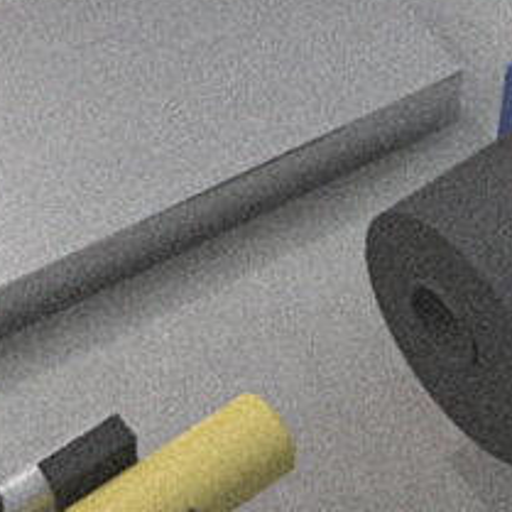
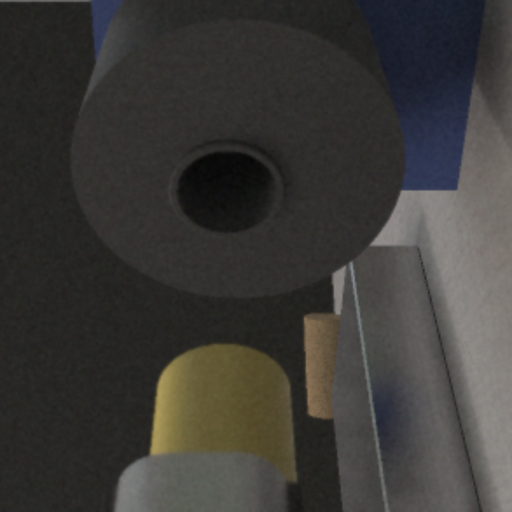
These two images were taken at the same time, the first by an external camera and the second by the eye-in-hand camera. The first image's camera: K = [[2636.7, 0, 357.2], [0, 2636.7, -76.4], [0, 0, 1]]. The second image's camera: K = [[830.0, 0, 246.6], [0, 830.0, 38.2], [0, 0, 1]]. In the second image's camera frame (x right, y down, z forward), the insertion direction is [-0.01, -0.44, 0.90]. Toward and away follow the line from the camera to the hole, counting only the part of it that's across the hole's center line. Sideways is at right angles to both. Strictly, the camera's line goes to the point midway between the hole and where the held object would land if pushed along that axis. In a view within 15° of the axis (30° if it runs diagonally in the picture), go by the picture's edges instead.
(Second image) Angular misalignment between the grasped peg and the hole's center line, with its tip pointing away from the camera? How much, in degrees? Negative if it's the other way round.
0
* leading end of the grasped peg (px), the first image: (273,429)
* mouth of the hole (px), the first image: (439,325)
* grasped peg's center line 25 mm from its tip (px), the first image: (170,497)
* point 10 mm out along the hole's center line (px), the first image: (401,350)
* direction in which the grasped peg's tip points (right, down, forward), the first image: [0.78, -0.45, 0.43]
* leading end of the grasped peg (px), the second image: (224,385)
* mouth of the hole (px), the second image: (227,192)
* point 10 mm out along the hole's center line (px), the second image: (226,228)
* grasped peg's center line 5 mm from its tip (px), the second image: (223,416)
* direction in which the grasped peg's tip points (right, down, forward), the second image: [-0.01, -0.44, 0.90]
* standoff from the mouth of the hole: 41.8 mm
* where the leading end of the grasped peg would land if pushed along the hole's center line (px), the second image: (228,199)
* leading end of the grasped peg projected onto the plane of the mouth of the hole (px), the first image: (435,321)
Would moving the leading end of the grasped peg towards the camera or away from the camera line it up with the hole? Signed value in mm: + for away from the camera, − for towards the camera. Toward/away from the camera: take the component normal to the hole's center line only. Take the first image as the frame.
-0.7
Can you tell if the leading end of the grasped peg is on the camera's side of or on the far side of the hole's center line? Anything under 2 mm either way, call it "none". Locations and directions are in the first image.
none
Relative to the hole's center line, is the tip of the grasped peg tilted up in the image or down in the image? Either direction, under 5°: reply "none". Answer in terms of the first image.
none
